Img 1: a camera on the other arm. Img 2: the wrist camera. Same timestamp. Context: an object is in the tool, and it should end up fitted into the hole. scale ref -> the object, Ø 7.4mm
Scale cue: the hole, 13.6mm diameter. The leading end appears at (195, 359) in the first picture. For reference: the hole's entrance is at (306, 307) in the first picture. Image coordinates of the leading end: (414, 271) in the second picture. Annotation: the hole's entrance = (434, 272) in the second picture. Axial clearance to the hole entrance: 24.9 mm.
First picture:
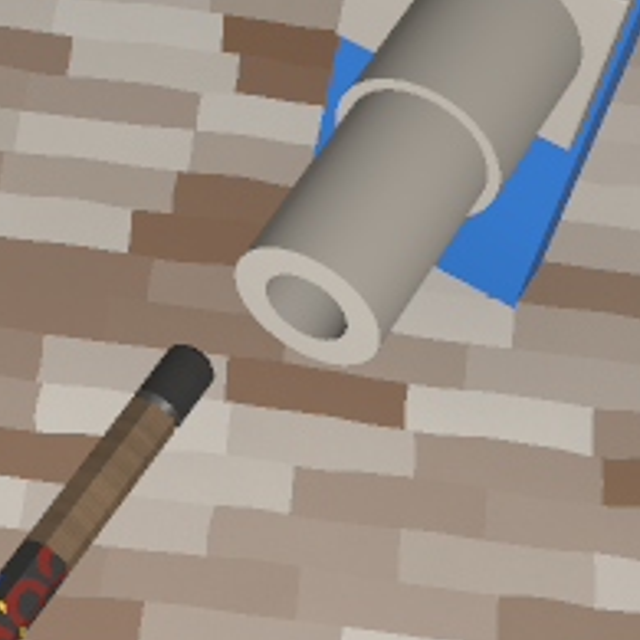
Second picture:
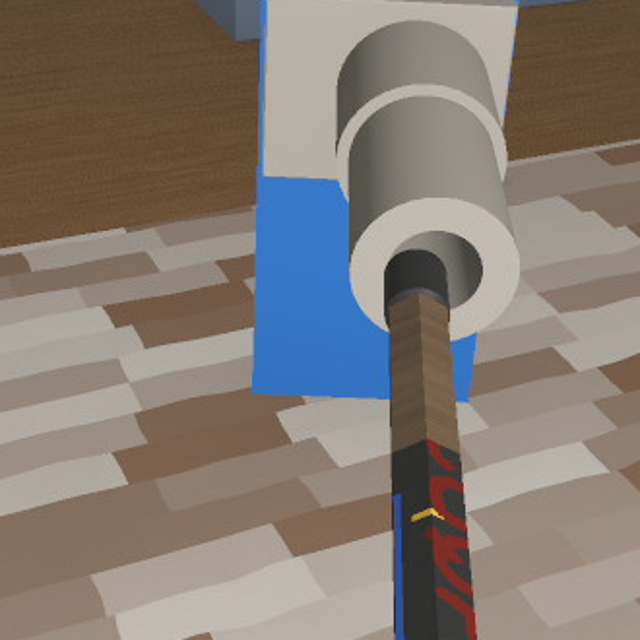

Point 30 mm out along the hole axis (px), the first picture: (200, 459)
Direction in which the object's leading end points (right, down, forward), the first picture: [0.55, -0.73, 0.39]
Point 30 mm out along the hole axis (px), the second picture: (450, 402)
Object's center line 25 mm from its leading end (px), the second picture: (422, 401)
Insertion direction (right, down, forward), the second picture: [0.00, -0.50, 0.87]
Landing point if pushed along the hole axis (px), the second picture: (405, 174)
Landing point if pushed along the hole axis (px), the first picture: (287, 231)
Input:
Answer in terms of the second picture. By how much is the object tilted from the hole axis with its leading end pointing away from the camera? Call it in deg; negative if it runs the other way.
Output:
-0.5
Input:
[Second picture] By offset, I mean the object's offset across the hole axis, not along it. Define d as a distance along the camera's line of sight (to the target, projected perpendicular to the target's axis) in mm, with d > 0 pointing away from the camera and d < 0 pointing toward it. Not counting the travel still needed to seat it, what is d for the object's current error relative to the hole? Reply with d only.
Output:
-16
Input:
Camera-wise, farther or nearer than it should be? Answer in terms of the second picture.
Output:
Nearer
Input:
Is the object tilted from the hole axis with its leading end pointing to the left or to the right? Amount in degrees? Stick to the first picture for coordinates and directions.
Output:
1.0° right
